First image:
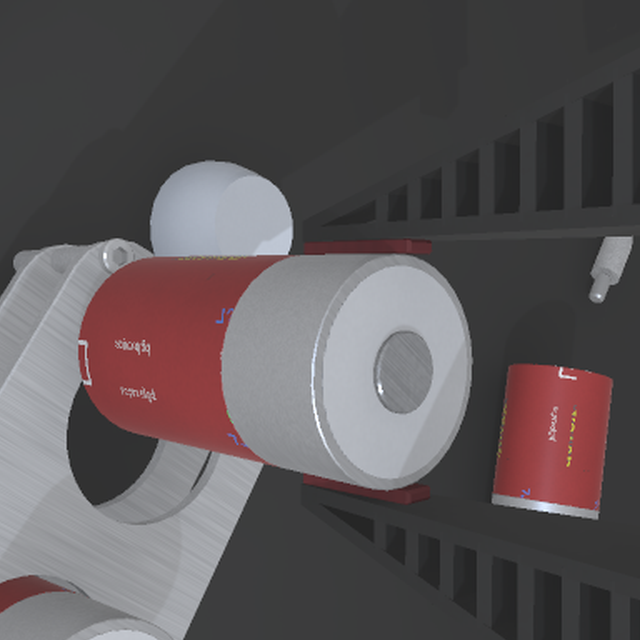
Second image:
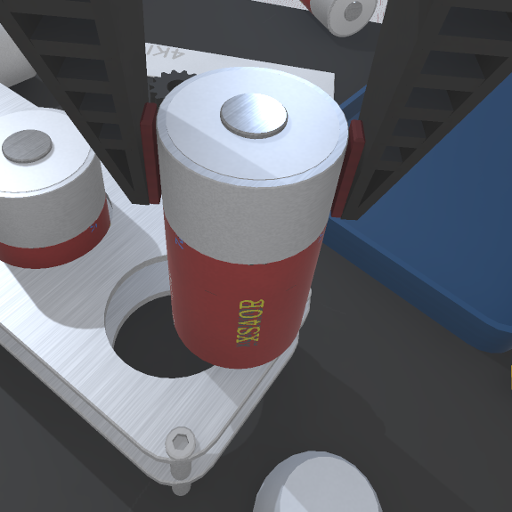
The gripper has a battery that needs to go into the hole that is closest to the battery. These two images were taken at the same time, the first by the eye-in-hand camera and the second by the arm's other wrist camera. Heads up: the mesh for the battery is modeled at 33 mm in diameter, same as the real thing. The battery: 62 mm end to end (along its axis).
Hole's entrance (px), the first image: x=151, y=428
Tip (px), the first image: x=157, y=345
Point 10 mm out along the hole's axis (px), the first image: x=183, y=433
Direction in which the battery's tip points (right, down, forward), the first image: [-0.68, -0.01, 0.73]
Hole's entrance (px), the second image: x=175, y=310
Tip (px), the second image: x=237, y=308
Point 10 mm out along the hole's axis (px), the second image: x=175, y=289
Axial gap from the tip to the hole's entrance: 3 mm
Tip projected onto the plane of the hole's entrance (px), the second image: x=237, y=313
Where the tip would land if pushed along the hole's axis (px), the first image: x=148, y=345
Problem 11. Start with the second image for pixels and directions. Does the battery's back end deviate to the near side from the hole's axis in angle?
No
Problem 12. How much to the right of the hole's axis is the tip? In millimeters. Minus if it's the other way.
16
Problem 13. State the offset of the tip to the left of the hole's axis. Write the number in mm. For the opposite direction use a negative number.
-16
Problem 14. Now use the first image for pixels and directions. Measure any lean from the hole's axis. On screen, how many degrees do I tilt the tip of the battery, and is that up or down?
2.0°, down
